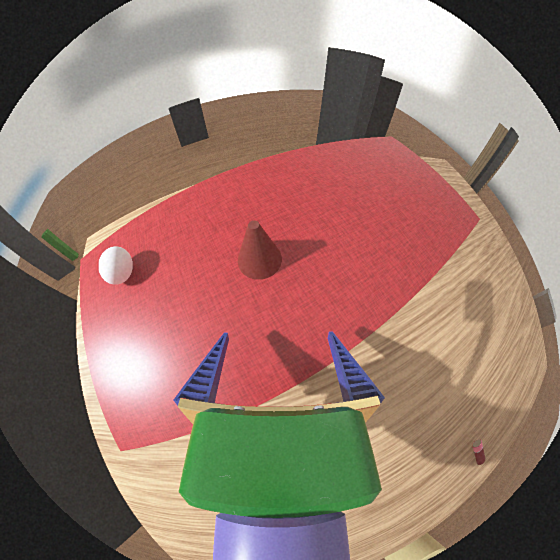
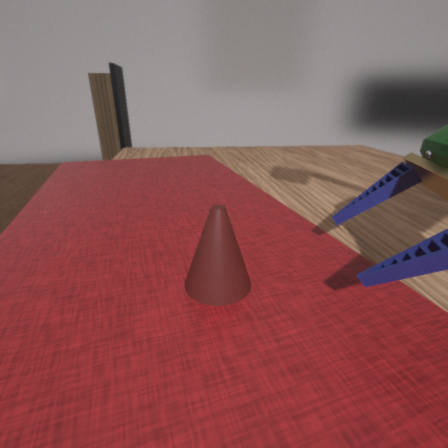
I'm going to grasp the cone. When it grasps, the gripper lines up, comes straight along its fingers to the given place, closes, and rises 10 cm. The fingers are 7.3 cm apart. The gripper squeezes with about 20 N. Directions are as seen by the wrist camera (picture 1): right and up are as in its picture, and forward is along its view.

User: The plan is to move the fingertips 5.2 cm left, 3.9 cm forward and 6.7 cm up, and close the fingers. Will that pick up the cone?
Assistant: No.

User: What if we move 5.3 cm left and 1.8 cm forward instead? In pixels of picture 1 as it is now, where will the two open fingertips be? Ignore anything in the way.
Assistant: (177, 326) and (258, 329)

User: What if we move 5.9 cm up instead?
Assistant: (227, 255) and (329, 254)
